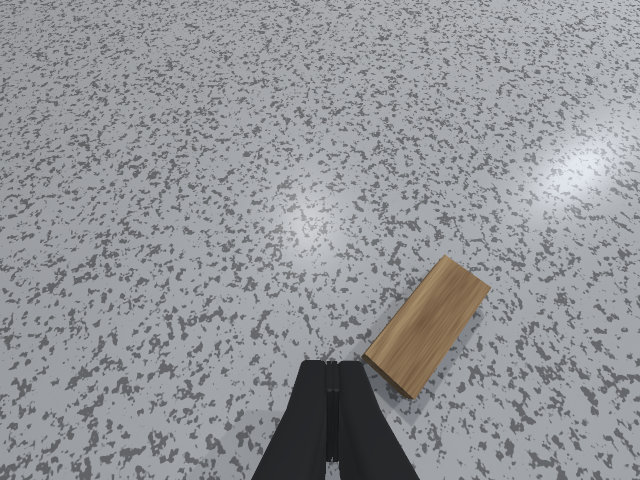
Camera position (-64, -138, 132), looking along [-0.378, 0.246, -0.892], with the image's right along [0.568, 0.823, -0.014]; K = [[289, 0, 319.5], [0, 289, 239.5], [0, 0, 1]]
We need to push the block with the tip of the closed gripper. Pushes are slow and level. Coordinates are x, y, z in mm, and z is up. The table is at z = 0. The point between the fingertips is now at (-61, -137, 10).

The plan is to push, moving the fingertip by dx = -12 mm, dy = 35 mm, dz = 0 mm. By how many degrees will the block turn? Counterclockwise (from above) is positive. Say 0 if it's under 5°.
-29
